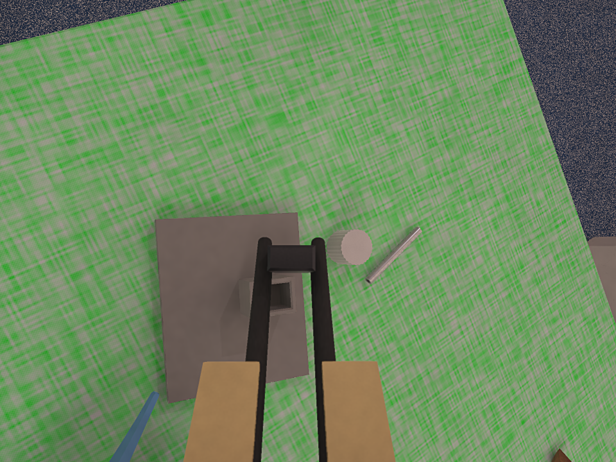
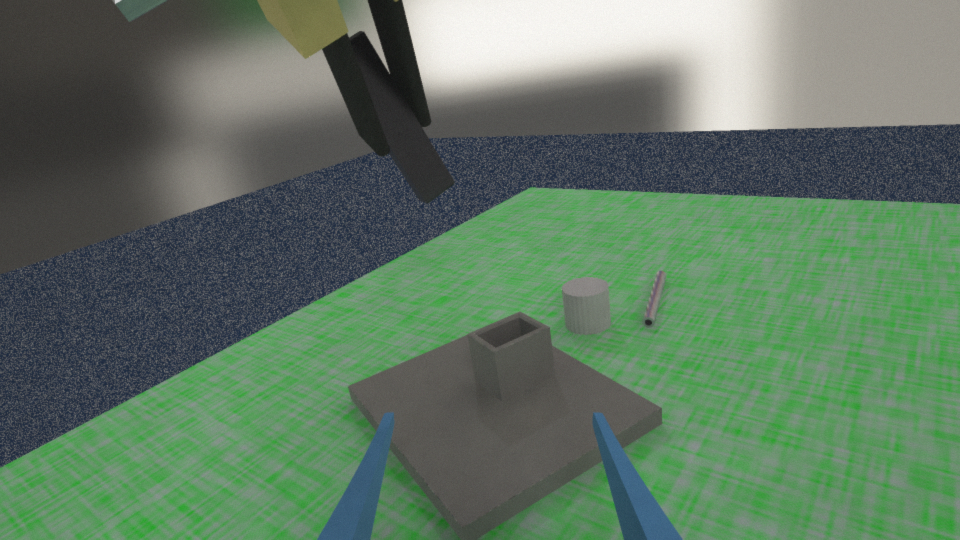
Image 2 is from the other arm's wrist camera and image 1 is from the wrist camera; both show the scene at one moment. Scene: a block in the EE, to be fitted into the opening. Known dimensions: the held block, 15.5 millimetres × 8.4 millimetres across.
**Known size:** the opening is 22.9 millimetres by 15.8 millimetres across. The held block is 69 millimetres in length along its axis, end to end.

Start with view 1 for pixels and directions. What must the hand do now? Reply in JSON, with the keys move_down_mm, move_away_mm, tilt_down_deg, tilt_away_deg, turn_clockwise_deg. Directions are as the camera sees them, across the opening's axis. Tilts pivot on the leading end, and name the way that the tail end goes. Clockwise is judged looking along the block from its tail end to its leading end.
{"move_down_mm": 19.1, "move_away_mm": 16.8, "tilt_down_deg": -1, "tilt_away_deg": 21, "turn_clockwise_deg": -5}
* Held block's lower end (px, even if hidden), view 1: [291, 264]
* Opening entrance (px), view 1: [273, 297]
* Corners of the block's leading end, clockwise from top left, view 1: [277, 257], [305, 257], [305, 271], [276, 270]
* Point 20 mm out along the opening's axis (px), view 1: [284, 300]
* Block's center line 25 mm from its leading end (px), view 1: [291, 262]
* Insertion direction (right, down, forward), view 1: [-0.40, 0.04, 0.92]
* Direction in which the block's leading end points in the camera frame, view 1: [-0.04, 0.10, 0.99]
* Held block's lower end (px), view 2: [438, 193]
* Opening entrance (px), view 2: [507, 330]
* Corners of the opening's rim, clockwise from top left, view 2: [476, 333], [518, 315], [539, 326], [496, 346]
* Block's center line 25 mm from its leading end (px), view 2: [406, 142]
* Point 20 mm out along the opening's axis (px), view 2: [501, 289]
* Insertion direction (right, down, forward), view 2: [0.15, 0.92, 0.37]
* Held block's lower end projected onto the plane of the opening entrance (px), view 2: [461, 321]
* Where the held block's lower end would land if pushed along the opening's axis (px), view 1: [253, 261]
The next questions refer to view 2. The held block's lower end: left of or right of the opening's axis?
Left
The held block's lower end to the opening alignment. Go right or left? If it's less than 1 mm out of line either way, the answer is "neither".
Right
